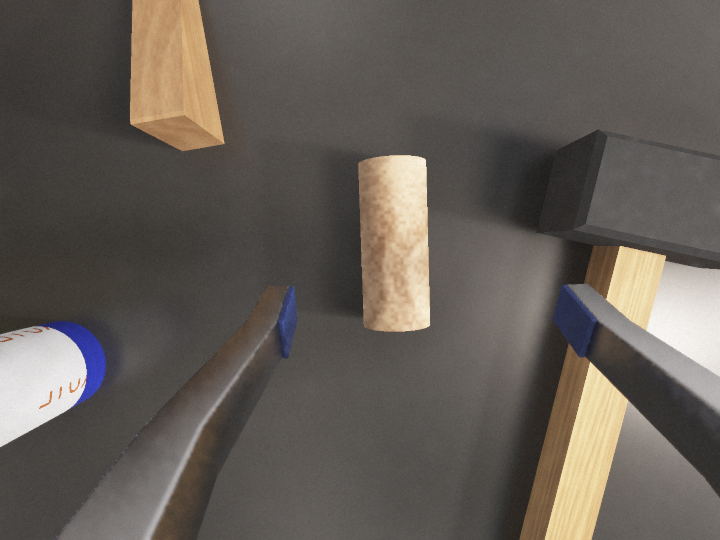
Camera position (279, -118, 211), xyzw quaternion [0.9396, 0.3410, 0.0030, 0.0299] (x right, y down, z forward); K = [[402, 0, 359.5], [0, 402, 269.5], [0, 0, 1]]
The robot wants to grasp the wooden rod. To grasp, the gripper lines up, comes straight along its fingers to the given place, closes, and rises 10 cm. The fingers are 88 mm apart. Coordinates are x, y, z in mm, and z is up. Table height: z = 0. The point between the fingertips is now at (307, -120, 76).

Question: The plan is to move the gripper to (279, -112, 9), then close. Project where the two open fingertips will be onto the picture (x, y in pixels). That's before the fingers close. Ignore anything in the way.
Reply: (286, 238) and (461, 236)

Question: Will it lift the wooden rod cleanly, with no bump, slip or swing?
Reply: Yes.

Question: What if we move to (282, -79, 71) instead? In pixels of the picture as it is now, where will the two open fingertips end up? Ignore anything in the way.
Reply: (317, 165) and (573, 163)

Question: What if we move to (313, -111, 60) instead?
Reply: (330, 291) and (564, 290)

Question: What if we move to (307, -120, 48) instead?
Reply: (307, 294) and (524, 292)

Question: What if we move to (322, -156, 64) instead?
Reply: (271, 397) and (506, 396)
